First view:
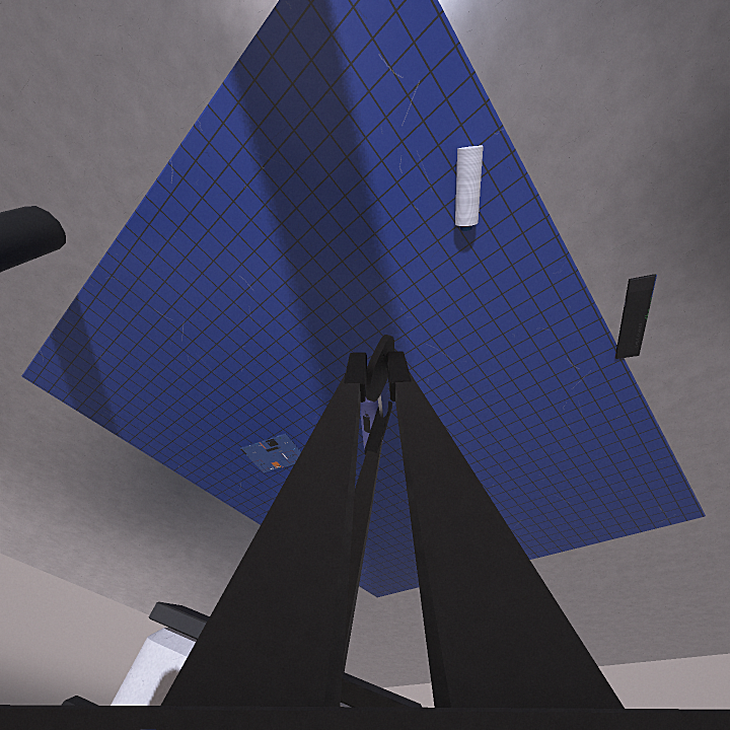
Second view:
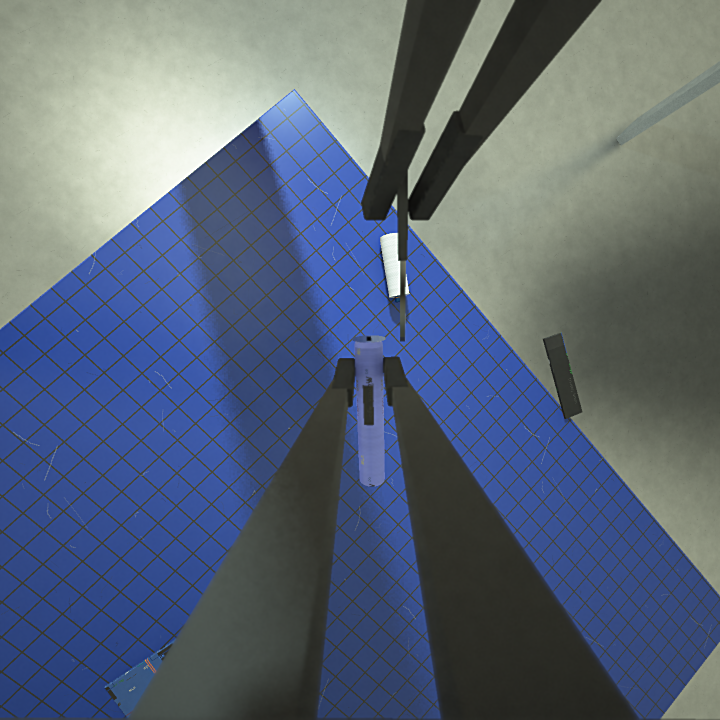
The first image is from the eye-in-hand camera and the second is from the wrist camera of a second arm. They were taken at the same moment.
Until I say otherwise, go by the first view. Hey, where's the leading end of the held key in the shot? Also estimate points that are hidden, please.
[385, 412]

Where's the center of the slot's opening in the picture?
[370, 386]

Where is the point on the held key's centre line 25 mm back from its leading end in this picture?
[382, 390]

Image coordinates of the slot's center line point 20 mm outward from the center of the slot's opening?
[369, 364]

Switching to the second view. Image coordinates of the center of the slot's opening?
[368, 338]

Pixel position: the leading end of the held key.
[402, 340]

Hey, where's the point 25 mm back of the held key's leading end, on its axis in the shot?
[403, 275]

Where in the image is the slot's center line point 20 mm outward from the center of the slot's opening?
[367, 292]

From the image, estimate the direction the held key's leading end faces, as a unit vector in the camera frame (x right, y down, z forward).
[0.05, 0.91, 0.40]

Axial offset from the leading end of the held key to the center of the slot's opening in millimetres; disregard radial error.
3 mm

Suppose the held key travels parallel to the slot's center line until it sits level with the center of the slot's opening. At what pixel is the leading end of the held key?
[402, 347]

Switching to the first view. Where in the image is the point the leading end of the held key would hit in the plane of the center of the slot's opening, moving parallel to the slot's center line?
[385, 415]

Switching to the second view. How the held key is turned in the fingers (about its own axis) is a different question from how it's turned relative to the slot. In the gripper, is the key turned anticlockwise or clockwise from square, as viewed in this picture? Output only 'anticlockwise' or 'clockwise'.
clockwise

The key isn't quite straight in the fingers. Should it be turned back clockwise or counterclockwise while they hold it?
It should be turned back counterclockwise, 23.8 degrees.

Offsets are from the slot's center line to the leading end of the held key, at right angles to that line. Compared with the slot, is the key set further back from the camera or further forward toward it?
Further forward

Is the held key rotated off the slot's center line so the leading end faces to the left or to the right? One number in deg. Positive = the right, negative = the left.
0.3

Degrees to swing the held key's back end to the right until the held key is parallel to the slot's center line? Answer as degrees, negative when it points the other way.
0.3

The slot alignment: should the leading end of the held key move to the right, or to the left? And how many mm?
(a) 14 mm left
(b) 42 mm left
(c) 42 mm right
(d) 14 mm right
a

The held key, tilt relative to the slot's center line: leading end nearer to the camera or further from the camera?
further

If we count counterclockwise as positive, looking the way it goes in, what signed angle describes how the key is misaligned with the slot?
-7.3°

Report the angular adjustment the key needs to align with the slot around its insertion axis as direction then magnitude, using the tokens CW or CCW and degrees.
CCW 7.3

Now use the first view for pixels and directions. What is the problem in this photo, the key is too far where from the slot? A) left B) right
B

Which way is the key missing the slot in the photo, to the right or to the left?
It's missing it to the right.
